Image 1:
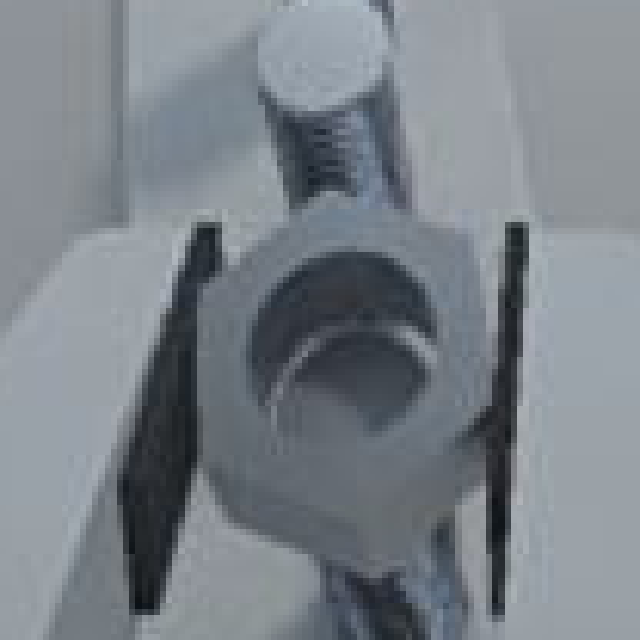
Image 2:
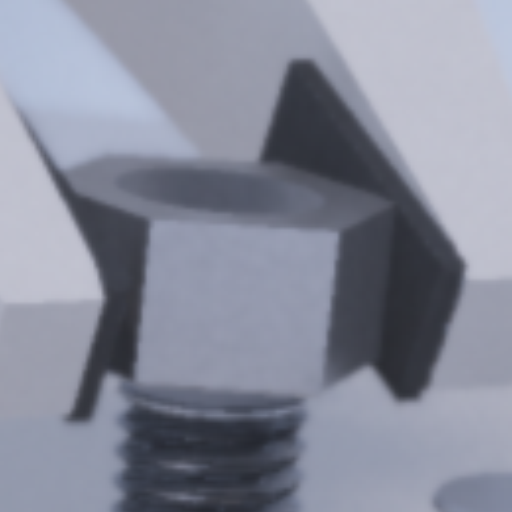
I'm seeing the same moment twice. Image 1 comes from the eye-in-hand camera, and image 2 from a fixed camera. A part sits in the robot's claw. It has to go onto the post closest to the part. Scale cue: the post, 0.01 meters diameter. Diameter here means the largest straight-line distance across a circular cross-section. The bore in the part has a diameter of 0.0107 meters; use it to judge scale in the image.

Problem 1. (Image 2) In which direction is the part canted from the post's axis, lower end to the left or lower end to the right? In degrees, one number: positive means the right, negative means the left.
-2.4

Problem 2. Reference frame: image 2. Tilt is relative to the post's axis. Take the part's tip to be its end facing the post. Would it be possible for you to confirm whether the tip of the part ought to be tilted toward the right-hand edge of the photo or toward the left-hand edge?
It ought to be tilted toward the right-hand edge.

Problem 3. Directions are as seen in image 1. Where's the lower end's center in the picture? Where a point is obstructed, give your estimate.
[360, 409]

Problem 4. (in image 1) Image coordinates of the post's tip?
[356, 407]

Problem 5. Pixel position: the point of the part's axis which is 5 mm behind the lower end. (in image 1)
[349, 371]

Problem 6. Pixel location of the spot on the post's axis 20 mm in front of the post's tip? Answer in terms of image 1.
[318, 256]

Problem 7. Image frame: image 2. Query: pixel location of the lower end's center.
[201, 353]

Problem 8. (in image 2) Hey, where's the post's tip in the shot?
[213, 384]

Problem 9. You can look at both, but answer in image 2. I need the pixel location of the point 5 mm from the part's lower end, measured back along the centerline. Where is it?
[211, 257]

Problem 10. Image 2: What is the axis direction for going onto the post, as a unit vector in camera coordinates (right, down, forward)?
[-0.04, 0.98, 0.21]

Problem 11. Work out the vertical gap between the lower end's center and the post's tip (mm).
2 mm

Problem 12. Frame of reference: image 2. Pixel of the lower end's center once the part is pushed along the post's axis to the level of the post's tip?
[199, 381]

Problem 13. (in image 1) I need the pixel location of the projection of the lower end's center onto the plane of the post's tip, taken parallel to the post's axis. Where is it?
[363, 419]
